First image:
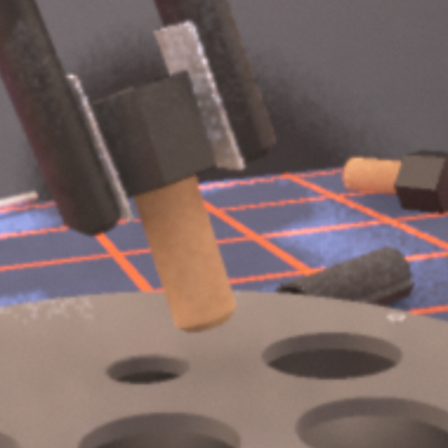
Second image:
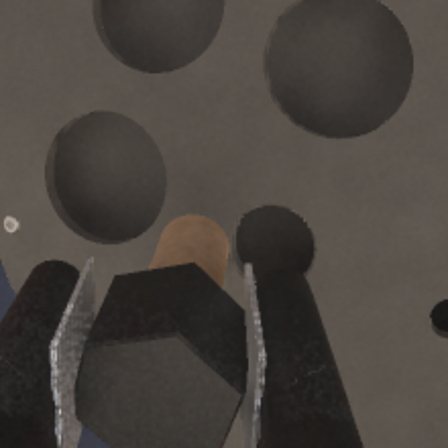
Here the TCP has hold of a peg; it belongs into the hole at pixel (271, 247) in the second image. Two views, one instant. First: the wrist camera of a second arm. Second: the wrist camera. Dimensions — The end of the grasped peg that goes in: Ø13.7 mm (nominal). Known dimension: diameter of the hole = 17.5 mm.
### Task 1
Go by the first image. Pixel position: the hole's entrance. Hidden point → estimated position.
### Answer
x=147, y=368
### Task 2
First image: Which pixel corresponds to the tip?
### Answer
x=208, y=324
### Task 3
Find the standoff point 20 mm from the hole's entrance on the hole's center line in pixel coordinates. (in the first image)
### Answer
x=141, y=279
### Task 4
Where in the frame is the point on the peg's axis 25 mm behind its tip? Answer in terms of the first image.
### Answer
x=172, y=213
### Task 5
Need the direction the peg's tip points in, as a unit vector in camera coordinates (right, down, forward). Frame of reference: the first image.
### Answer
[0.33, 0.91, 0.24]
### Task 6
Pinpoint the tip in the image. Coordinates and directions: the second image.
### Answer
x=195, y=241
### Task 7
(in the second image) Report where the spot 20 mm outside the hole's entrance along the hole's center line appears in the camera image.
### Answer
x=248, y=274
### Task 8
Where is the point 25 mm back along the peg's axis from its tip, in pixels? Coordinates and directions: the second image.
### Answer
x=178, y=307
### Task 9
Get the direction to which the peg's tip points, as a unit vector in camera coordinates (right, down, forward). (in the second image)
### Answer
[0.09, -0.36, 0.93]
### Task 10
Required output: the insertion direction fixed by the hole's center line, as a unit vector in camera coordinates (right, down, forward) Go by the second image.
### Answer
[0.29, -0.15, 0.95]
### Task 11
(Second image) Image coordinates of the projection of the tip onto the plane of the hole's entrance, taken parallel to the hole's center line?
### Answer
x=207, y=232
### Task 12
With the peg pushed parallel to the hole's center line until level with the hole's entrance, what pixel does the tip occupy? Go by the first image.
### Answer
x=210, y=360
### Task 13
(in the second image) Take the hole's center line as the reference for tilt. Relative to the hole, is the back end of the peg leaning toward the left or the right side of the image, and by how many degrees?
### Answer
Toward the right side, 11 degrees
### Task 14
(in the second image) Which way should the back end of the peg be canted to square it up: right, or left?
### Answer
It should be canted left.
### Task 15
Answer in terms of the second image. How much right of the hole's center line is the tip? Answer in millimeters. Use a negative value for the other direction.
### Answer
-13.9
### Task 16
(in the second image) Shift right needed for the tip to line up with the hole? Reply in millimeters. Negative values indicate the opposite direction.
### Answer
13.9
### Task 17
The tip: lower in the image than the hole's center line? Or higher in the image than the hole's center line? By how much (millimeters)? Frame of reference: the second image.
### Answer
2.2 mm higher
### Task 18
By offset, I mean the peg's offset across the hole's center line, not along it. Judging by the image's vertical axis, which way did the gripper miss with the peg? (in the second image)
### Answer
Up
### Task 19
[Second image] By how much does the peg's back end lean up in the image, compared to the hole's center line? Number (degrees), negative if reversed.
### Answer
-12
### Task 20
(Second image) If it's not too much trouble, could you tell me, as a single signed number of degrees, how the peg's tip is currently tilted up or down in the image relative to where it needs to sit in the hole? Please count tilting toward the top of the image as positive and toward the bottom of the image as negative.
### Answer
+12°
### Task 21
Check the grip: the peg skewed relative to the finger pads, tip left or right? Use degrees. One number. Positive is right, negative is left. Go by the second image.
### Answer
5
